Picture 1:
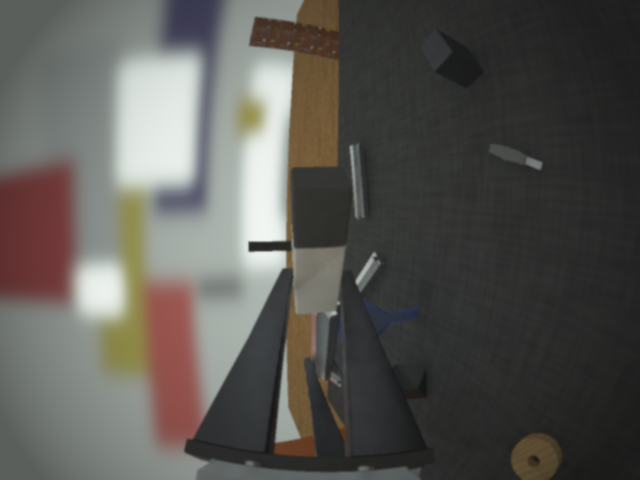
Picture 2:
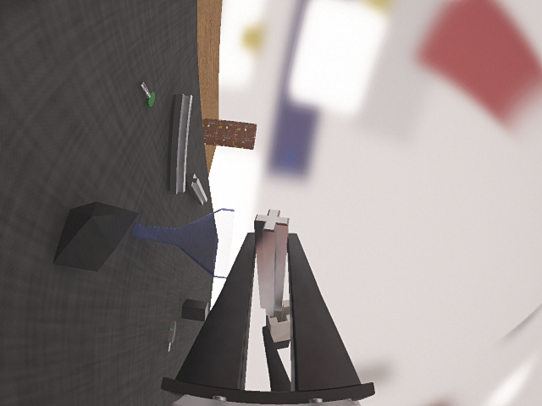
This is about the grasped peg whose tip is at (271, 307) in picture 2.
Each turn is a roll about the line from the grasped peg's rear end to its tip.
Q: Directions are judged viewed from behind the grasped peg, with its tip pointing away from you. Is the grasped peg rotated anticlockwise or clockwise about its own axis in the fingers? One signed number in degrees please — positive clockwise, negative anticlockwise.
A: 9
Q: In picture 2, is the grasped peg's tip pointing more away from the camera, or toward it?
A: away
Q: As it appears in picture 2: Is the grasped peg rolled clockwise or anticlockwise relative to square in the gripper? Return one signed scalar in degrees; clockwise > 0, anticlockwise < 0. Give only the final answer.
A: 9
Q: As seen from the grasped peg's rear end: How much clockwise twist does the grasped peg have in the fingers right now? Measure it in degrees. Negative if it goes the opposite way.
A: 9
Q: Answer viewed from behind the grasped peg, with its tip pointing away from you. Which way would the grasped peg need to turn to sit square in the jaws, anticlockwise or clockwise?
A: anticlockwise
